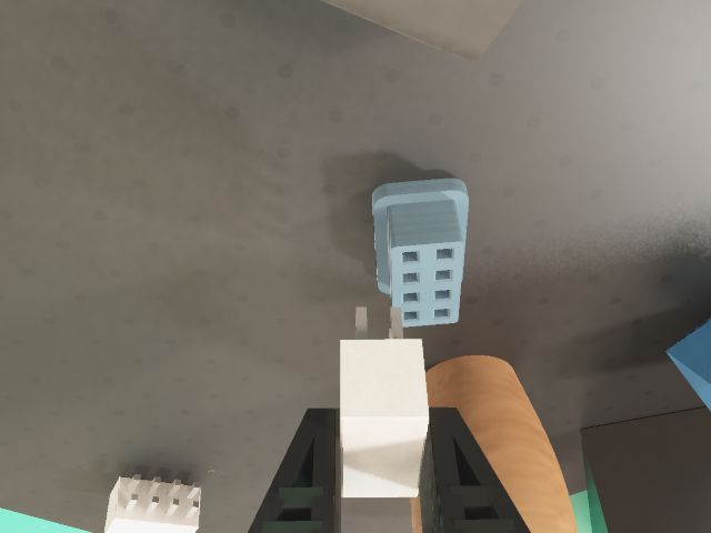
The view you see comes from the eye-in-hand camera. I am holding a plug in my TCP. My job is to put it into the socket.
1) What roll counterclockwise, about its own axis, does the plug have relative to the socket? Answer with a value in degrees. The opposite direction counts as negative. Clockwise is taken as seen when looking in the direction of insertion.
-4.1

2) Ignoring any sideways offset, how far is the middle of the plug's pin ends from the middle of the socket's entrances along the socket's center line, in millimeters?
6.9 mm

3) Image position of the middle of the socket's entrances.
[426, 287]

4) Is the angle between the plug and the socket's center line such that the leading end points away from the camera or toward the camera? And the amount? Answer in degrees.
5.0° away

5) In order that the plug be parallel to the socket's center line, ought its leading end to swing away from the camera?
No

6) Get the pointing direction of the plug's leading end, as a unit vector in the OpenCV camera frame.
[-0.01, -0.72, 0.69]

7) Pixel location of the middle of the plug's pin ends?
[377, 342]

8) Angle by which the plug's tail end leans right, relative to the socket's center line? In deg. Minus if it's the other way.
-2.0

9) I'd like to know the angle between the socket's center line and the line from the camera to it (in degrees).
53.2

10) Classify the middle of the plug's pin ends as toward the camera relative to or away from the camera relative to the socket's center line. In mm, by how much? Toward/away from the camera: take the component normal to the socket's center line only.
3.3 mm away

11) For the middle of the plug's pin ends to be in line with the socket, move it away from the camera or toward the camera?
Toward

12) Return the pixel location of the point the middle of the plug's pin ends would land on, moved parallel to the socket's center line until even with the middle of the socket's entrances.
[373, 306]
